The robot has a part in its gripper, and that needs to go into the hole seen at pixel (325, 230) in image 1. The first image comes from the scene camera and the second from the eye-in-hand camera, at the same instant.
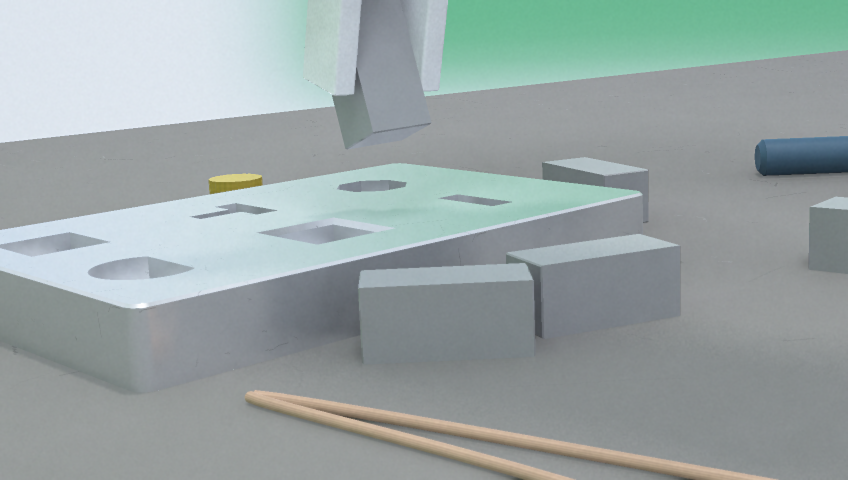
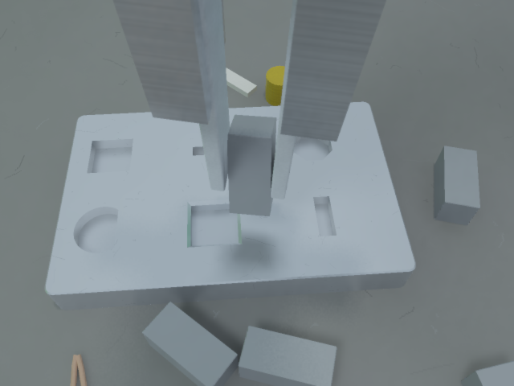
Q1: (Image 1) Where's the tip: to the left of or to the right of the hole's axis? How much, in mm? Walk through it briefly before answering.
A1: Tip at (388, 137), hole at (325, 230)
Gap along the axis ≈ 22.1 mm
Pushed straight in, it lands at (392, 221)
Its miss has a component of 66.8 px right
Scale that way ≈ 3.9 px/mm
Offset = 66.8 / 3.9 = 17.1 mm
So: 17.1 mm right
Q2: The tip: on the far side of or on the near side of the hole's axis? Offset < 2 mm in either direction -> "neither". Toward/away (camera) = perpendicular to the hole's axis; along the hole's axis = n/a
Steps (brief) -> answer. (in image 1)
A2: Image 1: tip at (388, 137), hole at (325, 230)
Image 2: tip at (252, 203), hole at (214, 222)
Let g be the gap along the axis, d the offset away from image 1's camera, and s the offset to the right in image 1
s ≈ 17.1 mm
In image 1 it looks 23.0 mm out along the axis: 0.98 g + 0.19 d = 23.0
In image 2 it looks 17.5 mm across the axis (right is positive): 0.7 d + 0.71 s = 17.5
Solving: g = 22.0 mm, d = 7.7 mm
So: Far side
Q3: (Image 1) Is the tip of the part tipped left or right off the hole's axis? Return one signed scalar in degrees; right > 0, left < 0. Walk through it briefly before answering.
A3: Tip at (388, 137)
20 mm back along its center line: (369, 62)
If it were straight, that would be at (384, 58)
The difference has a component of 15.0 px left
At about 3.92 px/mm, that's 15.0 / 3.92 = 3.8 mm
Its tail end leans asin(3.8 / 20) = 11° that way, so its tip points right
So: 11
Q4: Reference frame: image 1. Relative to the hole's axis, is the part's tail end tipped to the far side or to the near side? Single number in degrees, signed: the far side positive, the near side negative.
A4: 16
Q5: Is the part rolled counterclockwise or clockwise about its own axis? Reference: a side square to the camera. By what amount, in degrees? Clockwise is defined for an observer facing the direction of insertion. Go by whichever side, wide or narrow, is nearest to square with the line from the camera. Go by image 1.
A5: 29° counterclockwise
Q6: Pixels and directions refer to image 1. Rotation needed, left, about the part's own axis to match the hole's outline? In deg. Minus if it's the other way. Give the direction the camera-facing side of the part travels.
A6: -12
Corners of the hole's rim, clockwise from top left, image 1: (264, 232), (332, 218), (387, 228), (318, 242)
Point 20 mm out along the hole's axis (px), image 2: (210, 198)
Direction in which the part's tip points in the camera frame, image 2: [-0.01, 0.81, 0.59]
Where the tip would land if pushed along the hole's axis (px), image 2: (252, 229)
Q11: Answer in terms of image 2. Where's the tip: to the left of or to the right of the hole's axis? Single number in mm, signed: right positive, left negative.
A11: 17.9
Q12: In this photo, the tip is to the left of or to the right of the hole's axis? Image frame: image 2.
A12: Right
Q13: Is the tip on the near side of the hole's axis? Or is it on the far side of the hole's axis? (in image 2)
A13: Near side
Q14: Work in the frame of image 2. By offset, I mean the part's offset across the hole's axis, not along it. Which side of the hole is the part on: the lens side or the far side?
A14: the lens side
